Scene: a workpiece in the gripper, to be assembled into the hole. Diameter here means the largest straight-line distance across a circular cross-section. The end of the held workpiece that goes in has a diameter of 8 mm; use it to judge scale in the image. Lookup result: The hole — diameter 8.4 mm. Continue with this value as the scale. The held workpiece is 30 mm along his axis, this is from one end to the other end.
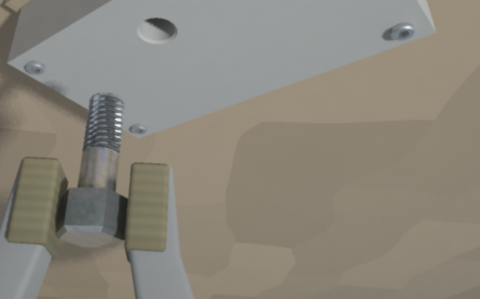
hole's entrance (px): (157, 31)
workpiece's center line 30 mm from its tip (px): (91, 237)
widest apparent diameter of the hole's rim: 36 px
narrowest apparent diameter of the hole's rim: 23 px
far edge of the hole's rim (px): (155, 42)
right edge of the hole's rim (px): (174, 33)
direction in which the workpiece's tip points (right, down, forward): [0.06, -0.86, 0.51]
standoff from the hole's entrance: 18.9 mm
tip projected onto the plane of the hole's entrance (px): (115, 33)
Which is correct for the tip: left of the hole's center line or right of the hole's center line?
left
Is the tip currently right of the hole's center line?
no
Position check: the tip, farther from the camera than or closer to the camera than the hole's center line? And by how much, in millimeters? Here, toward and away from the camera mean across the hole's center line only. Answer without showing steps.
farther, 2.4 mm
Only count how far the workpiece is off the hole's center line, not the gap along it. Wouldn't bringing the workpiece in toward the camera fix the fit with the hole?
Yes
